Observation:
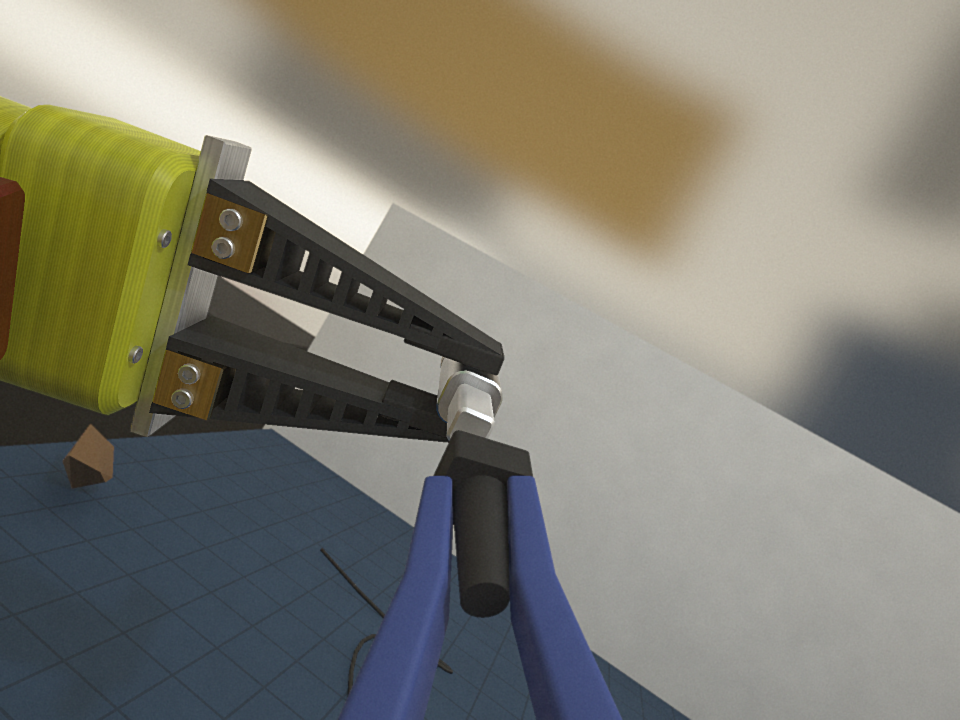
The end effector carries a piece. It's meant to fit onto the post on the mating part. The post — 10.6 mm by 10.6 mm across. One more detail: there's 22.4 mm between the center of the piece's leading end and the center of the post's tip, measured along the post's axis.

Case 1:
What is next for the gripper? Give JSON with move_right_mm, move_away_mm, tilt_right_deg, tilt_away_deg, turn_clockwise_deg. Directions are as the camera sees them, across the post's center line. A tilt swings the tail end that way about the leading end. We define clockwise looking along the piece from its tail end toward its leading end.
{"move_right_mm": -1.5, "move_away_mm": -0.2, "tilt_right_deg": 0, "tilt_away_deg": -14, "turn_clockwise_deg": 4}
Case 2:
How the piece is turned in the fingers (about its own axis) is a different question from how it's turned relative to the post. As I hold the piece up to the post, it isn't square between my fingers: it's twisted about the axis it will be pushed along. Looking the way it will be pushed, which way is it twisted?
Clockwise
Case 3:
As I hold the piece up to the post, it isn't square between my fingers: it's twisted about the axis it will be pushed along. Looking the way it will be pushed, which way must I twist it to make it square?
Counterclockwise
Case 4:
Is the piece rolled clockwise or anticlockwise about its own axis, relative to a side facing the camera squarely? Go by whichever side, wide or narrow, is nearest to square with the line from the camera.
Clockwise
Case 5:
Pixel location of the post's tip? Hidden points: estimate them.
(470, 431)
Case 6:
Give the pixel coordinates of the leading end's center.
(478, 469)
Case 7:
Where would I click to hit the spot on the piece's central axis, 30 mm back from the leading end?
(483, 577)
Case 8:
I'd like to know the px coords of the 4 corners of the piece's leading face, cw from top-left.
(455, 427), (531, 451), (499, 508), (426, 487)
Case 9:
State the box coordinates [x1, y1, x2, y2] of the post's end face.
[448, 409, 493, 451]
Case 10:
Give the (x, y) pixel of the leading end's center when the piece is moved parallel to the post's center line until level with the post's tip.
(476, 431)
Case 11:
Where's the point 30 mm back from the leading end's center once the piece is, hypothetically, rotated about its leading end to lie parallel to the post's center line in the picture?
(482, 544)
